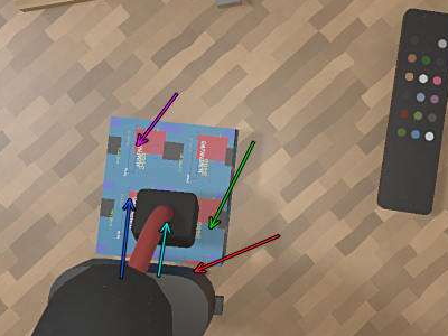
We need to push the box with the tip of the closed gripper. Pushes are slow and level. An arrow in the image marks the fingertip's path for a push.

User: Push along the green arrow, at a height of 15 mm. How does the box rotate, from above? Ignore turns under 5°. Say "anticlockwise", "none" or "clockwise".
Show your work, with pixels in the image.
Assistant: The push goes from [253, 142] to [210, 227].
In the image, it goes mostly down.
The center of mass is at [169, 190].
The push's line passes right of the center of mass.
Pushing down, right of the center of mass, turns it clockwise.
Answer: clockwise
